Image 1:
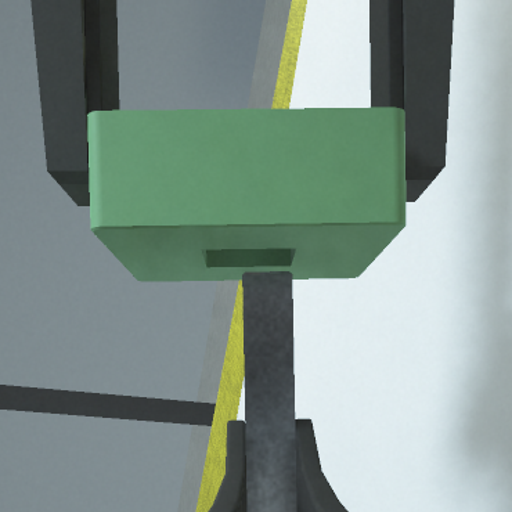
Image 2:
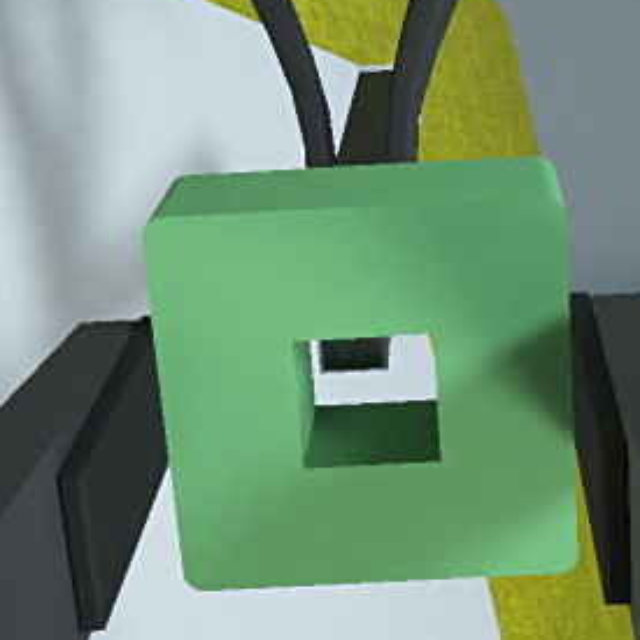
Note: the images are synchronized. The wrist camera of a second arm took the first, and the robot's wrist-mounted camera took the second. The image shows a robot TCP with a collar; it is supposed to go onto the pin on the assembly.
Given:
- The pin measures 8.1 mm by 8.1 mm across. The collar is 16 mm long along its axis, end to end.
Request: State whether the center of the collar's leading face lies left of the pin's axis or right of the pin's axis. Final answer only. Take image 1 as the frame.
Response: Left
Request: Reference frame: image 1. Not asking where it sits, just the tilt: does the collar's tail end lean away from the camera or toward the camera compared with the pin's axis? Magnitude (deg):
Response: 0.0 degrees
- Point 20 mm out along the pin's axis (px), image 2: [339, 417]
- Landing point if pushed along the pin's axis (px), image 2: [375, 335]
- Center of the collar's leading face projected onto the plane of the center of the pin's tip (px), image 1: [249, 274]
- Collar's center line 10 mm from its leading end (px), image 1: [247, 197]
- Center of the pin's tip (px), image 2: [351, 342]
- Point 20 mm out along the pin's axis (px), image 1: [264, 154]
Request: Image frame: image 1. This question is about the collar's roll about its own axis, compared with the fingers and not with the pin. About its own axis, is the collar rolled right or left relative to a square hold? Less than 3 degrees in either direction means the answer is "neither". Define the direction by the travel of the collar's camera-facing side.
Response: neither
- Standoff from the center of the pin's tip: 3 mm
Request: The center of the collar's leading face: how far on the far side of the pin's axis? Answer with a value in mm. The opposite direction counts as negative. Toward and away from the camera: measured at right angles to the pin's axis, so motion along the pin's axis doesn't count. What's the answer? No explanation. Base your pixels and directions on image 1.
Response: -1
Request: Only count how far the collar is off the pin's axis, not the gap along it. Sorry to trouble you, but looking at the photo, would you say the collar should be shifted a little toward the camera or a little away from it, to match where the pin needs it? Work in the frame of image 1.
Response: away
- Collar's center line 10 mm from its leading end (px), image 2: [369, 380]
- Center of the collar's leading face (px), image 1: [248, 258]
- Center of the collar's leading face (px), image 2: [374, 344]
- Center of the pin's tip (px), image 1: [266, 275]
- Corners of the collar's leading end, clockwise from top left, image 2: [167, 175], [554, 154], [567, 501], [207, 520]
